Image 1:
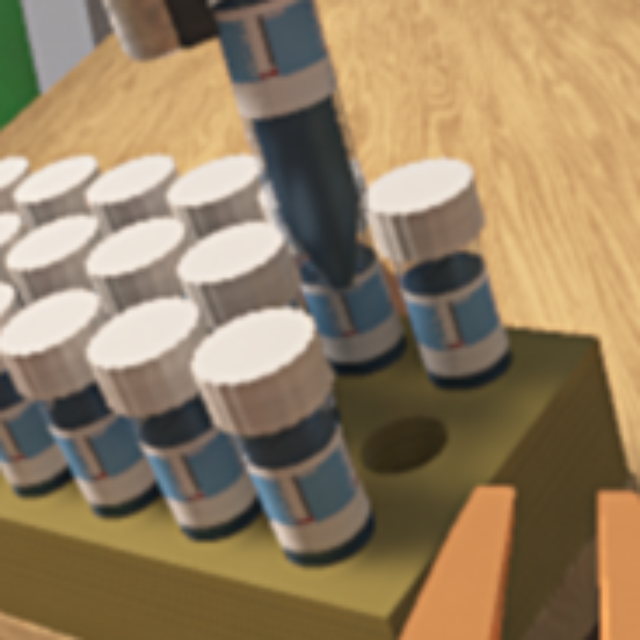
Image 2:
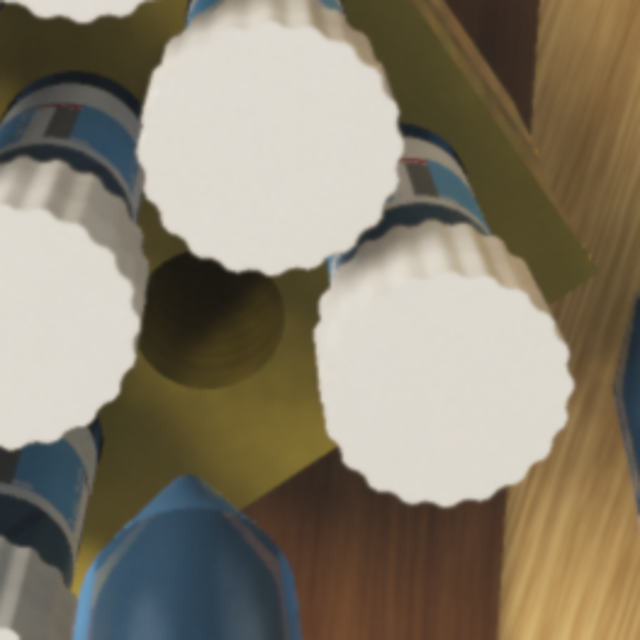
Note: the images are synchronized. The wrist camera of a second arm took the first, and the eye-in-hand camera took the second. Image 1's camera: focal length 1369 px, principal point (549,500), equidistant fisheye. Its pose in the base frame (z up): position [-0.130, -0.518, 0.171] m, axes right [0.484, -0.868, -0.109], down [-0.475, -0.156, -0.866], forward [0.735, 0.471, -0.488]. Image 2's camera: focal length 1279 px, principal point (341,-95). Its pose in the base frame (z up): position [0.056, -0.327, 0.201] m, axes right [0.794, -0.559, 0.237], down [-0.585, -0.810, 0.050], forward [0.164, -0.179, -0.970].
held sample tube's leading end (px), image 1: (344,289)
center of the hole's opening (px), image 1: (403,445)
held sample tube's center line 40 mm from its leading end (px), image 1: (279,64)
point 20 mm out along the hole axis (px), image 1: (372,353)
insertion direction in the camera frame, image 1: [0.21, 0.75, 0.63]
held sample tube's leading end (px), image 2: (188,497)
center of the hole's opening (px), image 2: (208,319)
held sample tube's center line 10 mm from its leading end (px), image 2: (188,572)
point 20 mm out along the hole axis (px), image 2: (201,423)
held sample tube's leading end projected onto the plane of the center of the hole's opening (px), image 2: (202,308)
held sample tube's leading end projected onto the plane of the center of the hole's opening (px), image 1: (397,443)
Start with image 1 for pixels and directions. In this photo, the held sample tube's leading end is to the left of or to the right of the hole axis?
left
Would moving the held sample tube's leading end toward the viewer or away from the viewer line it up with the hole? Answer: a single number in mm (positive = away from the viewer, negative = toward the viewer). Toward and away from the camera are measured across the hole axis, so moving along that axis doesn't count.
-1.1
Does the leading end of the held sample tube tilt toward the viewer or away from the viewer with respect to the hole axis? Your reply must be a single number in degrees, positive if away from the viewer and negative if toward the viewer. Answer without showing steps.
-3
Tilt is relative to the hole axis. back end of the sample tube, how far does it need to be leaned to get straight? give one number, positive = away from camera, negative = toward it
-3°
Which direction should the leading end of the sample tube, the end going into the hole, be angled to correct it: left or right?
right
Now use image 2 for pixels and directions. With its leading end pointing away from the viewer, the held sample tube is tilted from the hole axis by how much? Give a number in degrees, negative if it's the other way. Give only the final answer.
3
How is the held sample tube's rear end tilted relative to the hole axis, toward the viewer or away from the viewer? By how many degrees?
toward, 3°
